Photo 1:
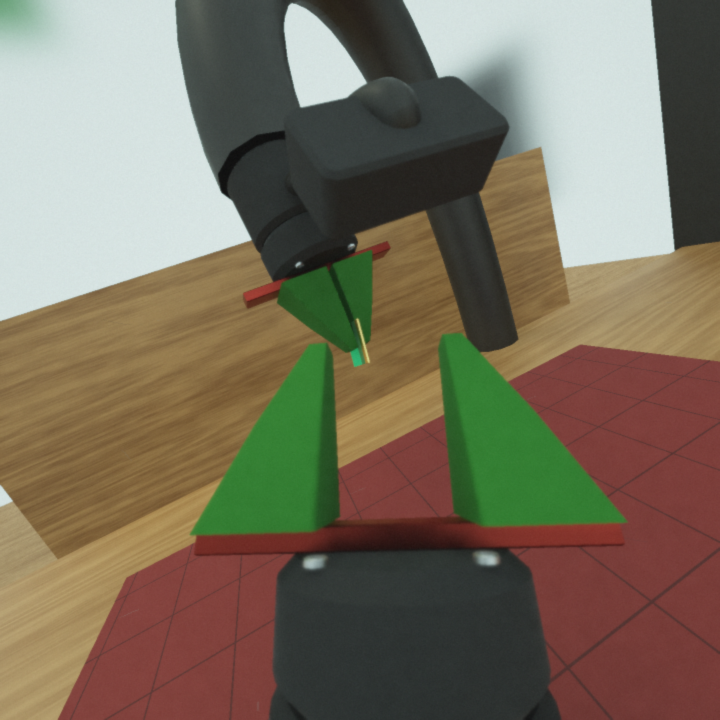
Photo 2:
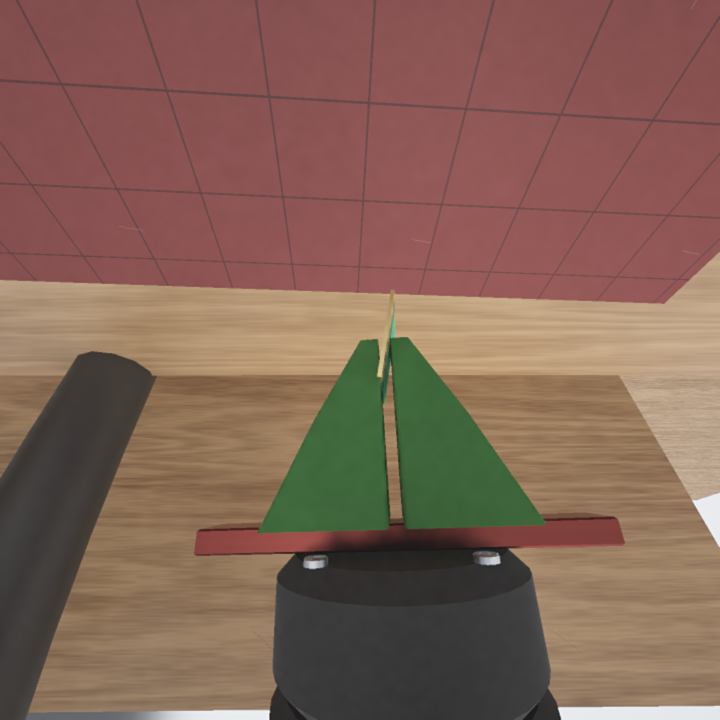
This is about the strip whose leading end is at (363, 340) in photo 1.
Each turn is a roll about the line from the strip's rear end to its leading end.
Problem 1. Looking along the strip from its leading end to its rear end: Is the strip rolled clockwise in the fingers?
yes
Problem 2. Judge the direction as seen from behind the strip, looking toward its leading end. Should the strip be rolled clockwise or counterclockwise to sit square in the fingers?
clockwise
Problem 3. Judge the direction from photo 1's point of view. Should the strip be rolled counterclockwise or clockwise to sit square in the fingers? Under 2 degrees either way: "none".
counterclockwise
